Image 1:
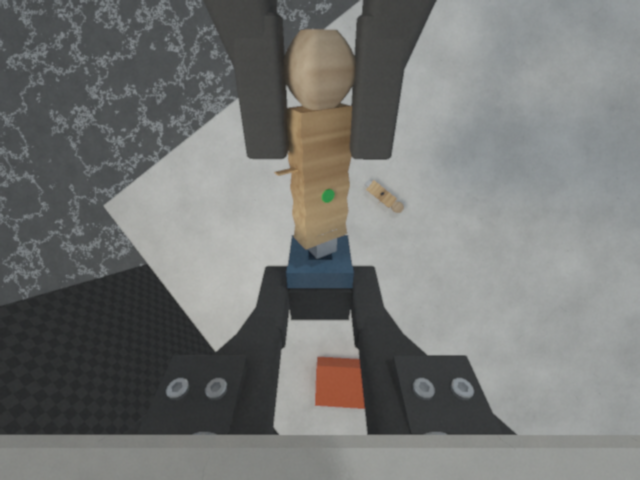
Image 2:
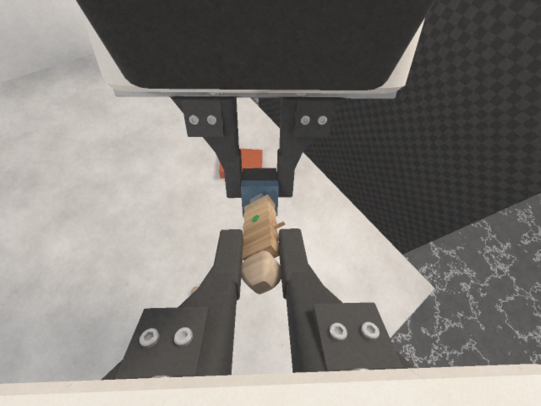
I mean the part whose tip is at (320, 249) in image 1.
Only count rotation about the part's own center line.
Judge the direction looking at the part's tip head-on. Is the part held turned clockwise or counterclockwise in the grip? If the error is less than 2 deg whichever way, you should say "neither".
Clockwise

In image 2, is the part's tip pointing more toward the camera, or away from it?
Away

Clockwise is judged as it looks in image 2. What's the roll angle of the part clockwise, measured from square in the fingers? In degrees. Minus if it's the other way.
-32
